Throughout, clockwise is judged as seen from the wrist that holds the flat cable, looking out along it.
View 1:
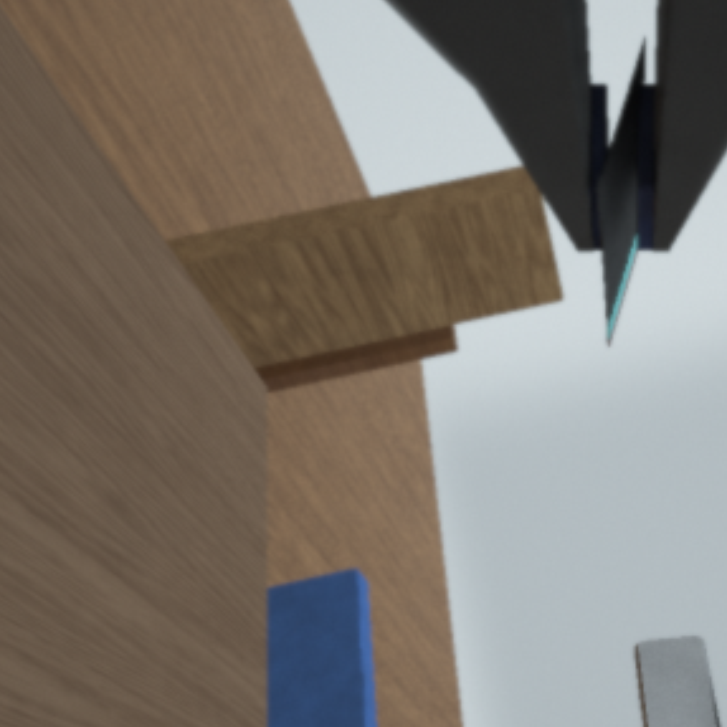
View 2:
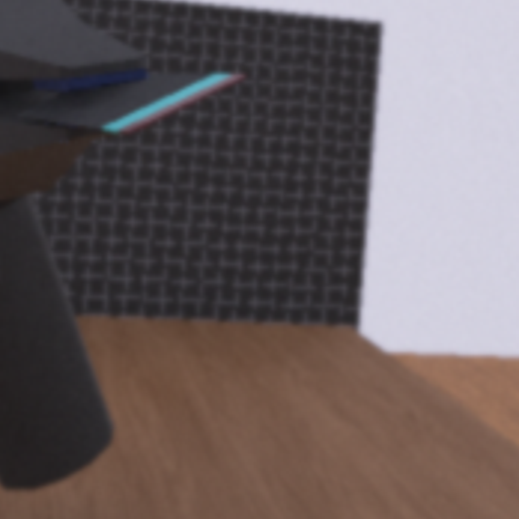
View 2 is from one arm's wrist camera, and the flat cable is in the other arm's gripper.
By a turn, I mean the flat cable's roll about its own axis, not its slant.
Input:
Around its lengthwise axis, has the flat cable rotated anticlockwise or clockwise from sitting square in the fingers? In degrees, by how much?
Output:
clockwise, 16°
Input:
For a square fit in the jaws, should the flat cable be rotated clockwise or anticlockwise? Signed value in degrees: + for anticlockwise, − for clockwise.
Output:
16
